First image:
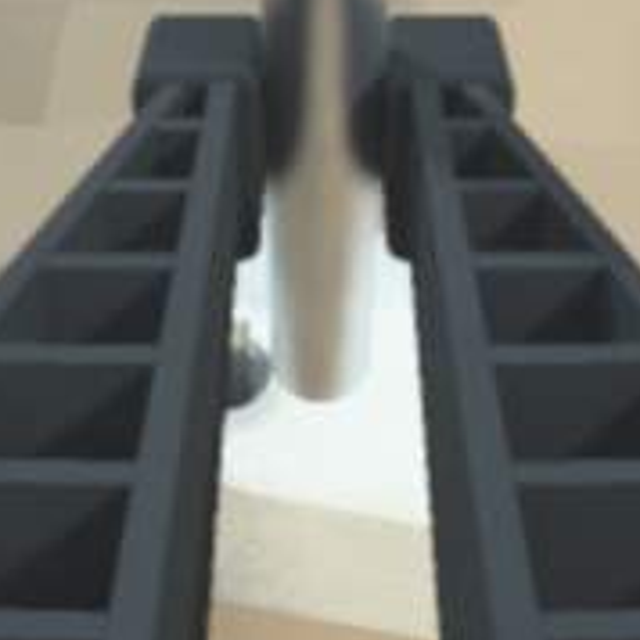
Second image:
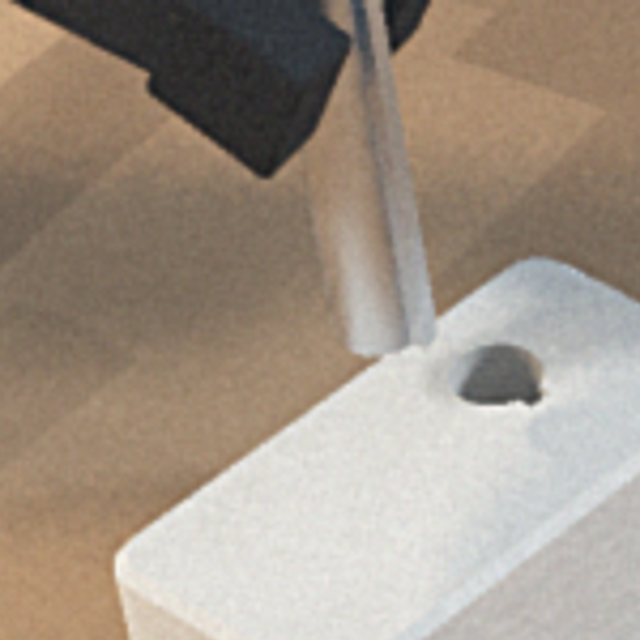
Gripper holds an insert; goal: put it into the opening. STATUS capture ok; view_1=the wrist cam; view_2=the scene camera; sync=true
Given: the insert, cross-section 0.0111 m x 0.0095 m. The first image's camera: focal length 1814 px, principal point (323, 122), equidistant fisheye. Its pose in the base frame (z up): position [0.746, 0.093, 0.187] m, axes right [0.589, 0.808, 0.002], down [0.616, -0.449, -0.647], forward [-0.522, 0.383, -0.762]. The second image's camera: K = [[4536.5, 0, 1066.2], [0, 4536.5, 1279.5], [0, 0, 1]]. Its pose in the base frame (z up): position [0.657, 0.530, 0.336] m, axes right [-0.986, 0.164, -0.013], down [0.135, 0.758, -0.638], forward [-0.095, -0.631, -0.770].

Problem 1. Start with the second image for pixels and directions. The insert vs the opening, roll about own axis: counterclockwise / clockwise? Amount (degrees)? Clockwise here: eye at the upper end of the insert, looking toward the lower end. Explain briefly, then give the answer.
Across its lower end, its midline runs from (339, 317) to (422, 343)
Matched to the opening, that would run from (346, 311) to (415, 348)
So it's rolled about 12° counterclockwise
So: 12° counterclockwise

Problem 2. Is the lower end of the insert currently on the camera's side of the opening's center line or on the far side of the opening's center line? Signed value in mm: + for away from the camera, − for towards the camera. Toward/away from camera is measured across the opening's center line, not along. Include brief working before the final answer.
The second image: lower end at (380, 330), opening at (495, 374)
The first image: lower end at (320, 363), opening at (221, 369)
Let g be the gap along the axis, d the offset away from the second image's camera, and s the offset to the right in the second image
s ≈ -11.1 mm
In the second image it looks 5.8 mm out along the axis: 0.78 g + 0.62 d + 0.01 s = 5.8
In the first image it looks -0.2 mm out along the axis: 0.54 g - 0.44 d + 0.72 s = -0.2
Solving: g = 11.0 mm, d = -4.3 mm
So: -4.3

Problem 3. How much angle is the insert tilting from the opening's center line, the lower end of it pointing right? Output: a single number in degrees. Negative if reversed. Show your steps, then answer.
Lower end at (380, 330)
20 mm back along its center line: (351, 170)
If it were straight, that would be at (354, 170)
The difference has a component of 3.4 px left
At about 10.1 px/mm, that's 3.4 / 10.1 = 0.3 mm
Its upper end leans asin(0.3 / 20) = 1° that way, so its lower end points right
So: 1

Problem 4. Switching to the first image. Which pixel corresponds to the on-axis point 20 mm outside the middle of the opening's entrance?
(212, 255)

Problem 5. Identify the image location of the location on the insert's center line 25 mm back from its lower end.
(322, 208)

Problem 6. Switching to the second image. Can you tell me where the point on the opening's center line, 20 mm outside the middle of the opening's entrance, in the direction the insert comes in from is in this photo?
(474, 220)

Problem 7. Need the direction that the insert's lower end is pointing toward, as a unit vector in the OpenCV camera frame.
[0.03, 0.64, 0.77]

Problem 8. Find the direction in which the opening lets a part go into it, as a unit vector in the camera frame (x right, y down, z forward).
[0.01, 0.64, 0.77]

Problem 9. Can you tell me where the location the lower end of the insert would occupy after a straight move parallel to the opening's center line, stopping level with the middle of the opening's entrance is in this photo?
(394, 414)

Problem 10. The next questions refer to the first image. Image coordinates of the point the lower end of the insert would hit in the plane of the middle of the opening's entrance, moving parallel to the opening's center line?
(320, 422)
